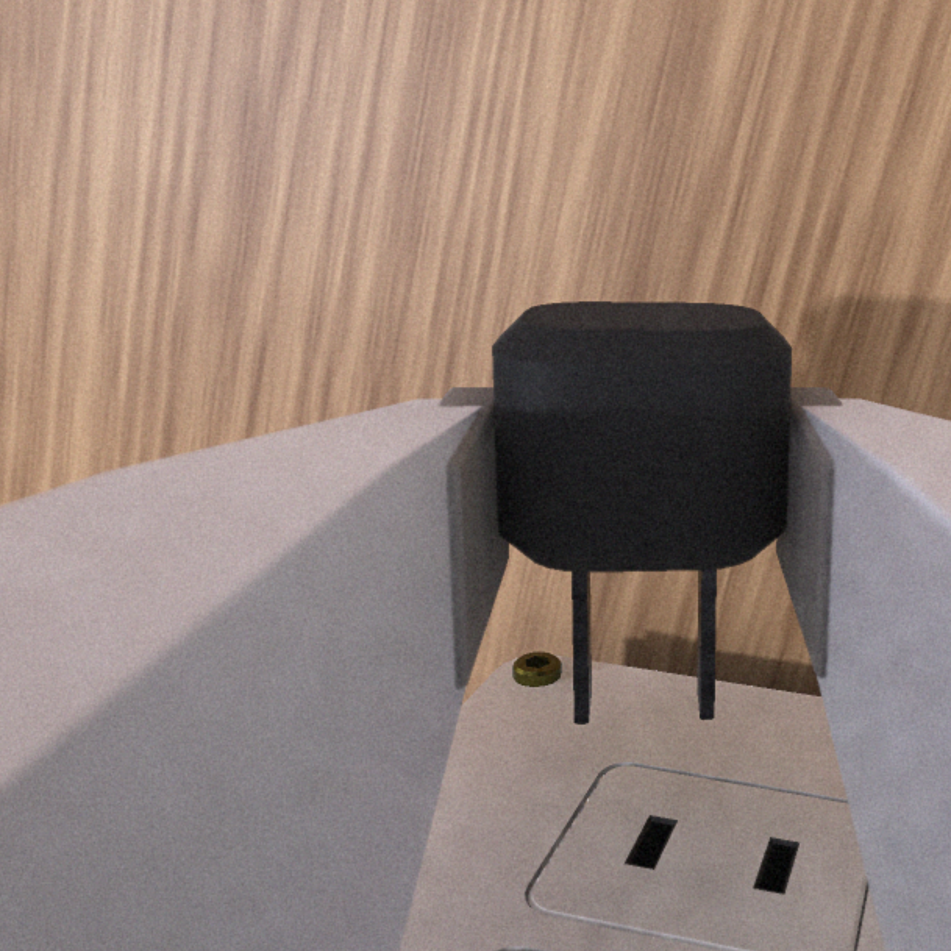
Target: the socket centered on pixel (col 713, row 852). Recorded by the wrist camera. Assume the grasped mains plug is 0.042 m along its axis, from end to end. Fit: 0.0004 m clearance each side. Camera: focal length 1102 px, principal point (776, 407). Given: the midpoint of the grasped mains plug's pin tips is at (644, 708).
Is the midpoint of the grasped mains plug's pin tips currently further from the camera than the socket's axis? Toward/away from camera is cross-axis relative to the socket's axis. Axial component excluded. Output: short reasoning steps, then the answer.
Tip at (644, 708), socket at (713, 852)
Gap along the axis ≈ 9.4 mm
Pushed straight in, it lands at (642, 787)
Its miss has a component of 64.9 px further from the camera
Scale that way ≈ 6.1 px/mm
Offset = 64.9 / 6.1 = 10.6 mm
Final answer: yes
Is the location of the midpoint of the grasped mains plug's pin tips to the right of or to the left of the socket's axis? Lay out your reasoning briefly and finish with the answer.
Tip at (644, 708), socket at (713, 852)
Gap along the axis ≈ 9.4 mm
Pushed straight in, it lands at (642, 787)
Its miss has a component of 73.5 px to the left
Scale that way ≈ 9.79 px/mm
Offset = 73.5 / 9.79 = 7.5 mm
Final answer: left
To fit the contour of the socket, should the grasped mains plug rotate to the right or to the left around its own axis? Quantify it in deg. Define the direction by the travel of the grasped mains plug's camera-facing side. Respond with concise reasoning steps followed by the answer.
Across its tip, its midline runs from (575, 711) to (712, 706)
Matched to the socket, that would run from (580, 700) to (710, 717)
So it's rolled about 18° to the right
Final answer: left, 18°
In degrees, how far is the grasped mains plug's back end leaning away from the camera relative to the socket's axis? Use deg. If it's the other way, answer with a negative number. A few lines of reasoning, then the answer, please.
Tip at (644, 708)
30 mm back along its center line: (644, 431)
If it were straight, that would be at (652, 434)
The difference has a component of 3.3 px further from the camera
At about 2.98 px/mm, that's 3.3 / 2.98 = 1.1 mm
Its back end leans asin(1.1 / 30) = 2° that way, so its tip points nearer to the camera
Final answer: 2
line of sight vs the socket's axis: 53°
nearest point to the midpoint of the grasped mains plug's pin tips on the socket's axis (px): (717, 768)
